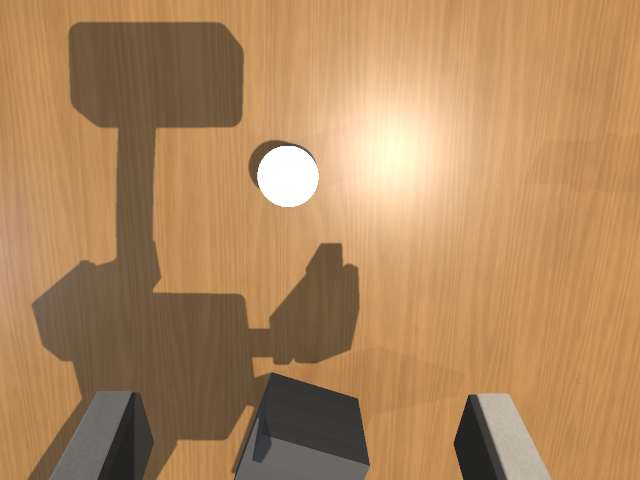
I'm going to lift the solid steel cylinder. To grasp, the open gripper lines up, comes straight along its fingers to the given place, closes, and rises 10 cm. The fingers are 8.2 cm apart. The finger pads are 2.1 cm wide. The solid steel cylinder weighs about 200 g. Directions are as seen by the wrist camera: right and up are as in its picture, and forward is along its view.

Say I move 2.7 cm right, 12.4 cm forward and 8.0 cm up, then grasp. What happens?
A finger hits the solid steel cylinder on the way in.

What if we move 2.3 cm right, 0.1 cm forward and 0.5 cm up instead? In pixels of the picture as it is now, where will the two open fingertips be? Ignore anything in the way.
(238, 395) and (544, 397)

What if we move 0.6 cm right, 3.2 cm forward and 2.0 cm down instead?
(203, 440) and (450, 441)

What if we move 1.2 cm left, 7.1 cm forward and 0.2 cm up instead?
(183, 345) and (380, 347)

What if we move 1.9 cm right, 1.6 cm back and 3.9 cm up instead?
(205, 273) and (563, 277)
